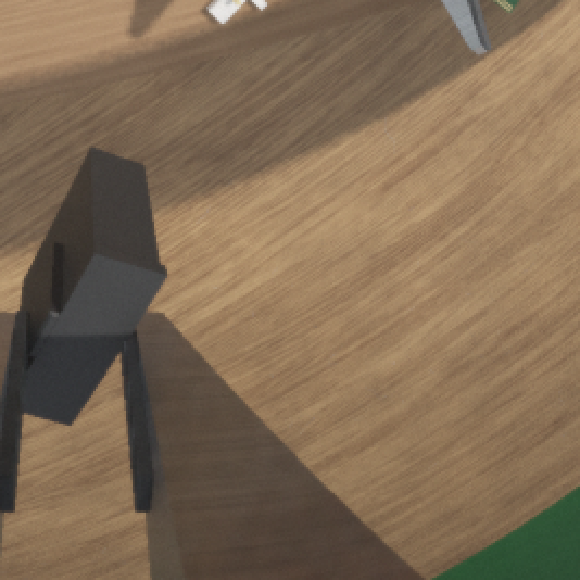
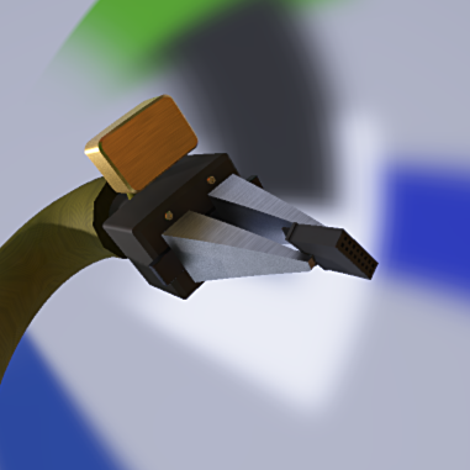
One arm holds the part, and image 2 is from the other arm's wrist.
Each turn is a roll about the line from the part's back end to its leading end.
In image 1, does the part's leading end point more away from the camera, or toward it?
away

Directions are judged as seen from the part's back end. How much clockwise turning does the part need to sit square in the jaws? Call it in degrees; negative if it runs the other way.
-23

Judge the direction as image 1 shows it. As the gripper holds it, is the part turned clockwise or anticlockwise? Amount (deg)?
clockwise, 23°
